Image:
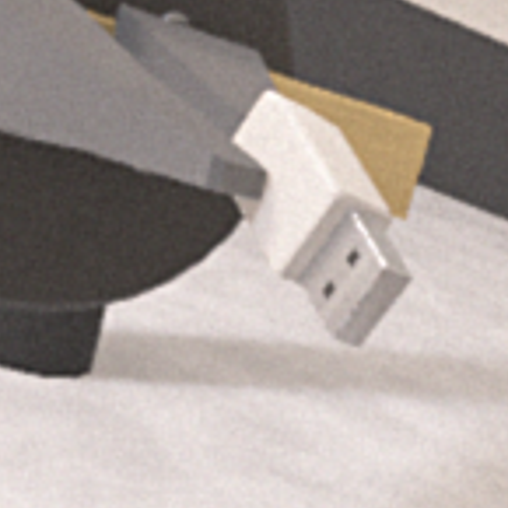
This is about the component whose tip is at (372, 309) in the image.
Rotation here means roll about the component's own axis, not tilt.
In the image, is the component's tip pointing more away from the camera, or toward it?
toward
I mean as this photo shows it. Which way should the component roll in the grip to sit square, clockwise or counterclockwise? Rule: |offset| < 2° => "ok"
counterclockwise
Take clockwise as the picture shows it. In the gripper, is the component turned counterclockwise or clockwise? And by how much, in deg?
clockwise, 9°
